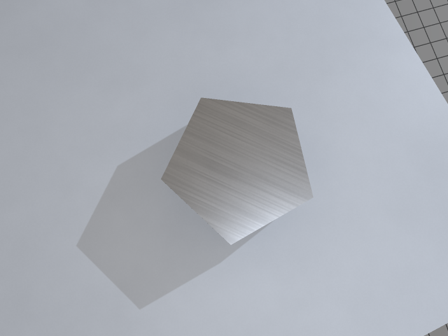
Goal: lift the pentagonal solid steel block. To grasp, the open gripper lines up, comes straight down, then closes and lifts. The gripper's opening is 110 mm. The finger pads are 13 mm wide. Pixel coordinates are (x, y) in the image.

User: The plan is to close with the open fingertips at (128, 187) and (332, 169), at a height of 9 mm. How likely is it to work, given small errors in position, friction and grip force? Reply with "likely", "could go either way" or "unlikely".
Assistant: likely
